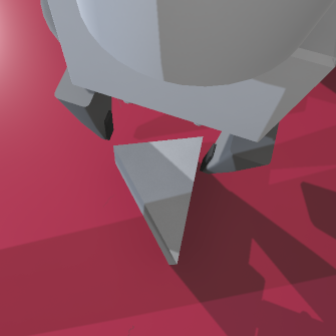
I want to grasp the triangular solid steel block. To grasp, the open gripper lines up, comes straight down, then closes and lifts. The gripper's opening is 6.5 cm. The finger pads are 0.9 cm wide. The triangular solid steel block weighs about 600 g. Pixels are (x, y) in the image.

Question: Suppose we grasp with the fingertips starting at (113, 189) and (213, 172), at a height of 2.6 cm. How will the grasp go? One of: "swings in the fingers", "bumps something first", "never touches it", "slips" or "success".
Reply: success
